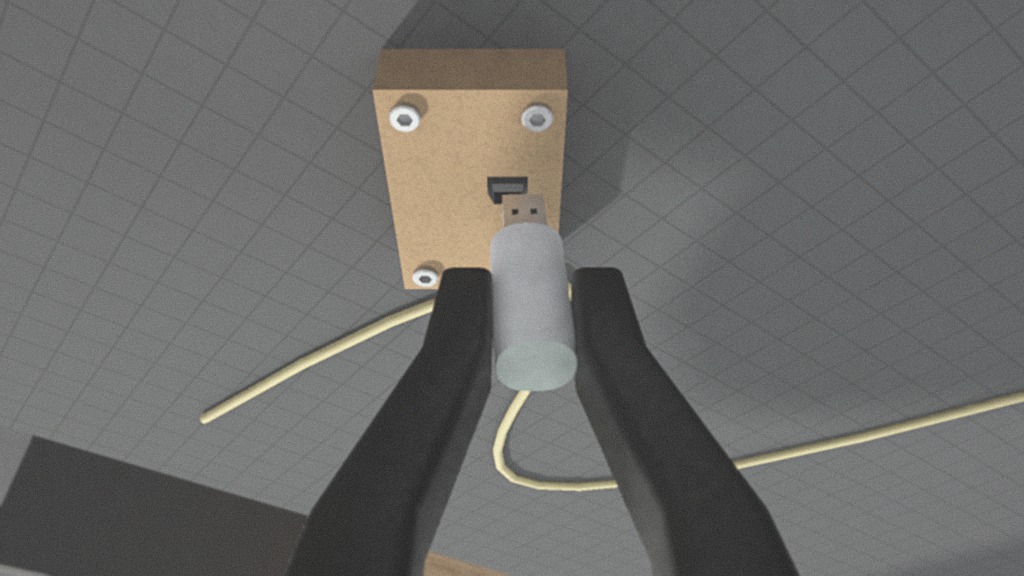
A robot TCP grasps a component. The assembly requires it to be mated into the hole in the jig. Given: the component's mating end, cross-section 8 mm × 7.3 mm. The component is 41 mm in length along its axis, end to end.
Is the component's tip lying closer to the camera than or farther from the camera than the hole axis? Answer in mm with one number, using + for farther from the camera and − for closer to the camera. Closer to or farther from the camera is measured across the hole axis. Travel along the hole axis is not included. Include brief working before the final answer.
Tip at (522, 208), hole at (507, 190)
Gap along the axis ≈ 9.8 mm
Pushed straight in, it lands at (522, 175)
Its miss has a component of 15.1 px closer to the camera
Scale that way ≈ 3.62 px/mm
Offset = 15.1 / 3.62 = 4.2 mm
Answer: -4.2

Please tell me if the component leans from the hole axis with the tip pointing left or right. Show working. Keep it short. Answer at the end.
Tip at (522, 208)
30 mm back along its center line: (532, 316)
If it were straight, that would be at (524, 329)
The difference has a component of 7.6 px right
At about 5.85 px/mm, that's 7.6 / 5.85 = 1.3 mm
Its tail end leans asin(1.3 / 30) = 2° that way, so its tip points left
Answer: left

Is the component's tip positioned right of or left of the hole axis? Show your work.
Tip at (522, 208), hole at (507, 190)
Gap along the axis ≈ 9.8 mm
Pushed straight in, it lands at (522, 175)
Its miss has a component of 14.7 px right
Scale that way ≈ 4.81 px/mm
Offset = 14.7 / 4.81 = 3.1 mm
Answer: right

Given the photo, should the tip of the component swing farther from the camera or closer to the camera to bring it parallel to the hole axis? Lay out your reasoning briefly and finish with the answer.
If it were straight, the component would be seen about 44° from end-on
It's seen about 38° from end-on
Its tail end leans 44 - 38 = 6° closer to the camera, so its tip points farther from the camera
Answer: closer
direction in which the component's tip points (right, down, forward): [-0.04, -0.69, 0.73]
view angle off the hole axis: 42°
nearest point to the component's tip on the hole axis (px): (507, 223)
